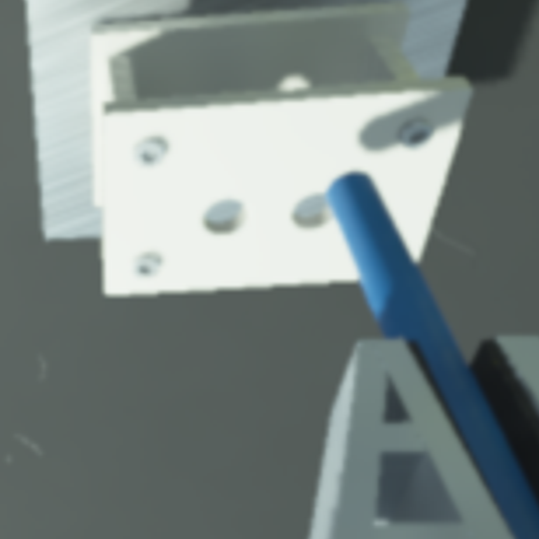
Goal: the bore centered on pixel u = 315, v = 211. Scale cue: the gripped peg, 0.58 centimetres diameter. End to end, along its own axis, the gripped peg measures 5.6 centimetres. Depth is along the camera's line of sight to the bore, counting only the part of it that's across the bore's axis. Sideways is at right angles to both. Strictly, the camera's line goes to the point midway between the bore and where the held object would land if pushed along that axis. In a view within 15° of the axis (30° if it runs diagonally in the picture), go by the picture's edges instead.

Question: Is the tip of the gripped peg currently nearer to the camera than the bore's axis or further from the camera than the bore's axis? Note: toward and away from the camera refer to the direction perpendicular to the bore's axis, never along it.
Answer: nearer
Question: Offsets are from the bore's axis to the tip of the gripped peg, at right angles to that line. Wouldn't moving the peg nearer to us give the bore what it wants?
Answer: No
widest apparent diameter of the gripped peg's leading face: 52 px
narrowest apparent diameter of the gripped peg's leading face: 36 px
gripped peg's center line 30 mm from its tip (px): (439, 384)
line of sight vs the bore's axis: 42°
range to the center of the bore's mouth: 11.9 cm
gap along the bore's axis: 8.0 mm
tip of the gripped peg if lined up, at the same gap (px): (332, 250)
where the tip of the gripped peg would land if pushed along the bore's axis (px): (331, 152)
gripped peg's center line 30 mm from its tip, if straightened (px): (444, 380)
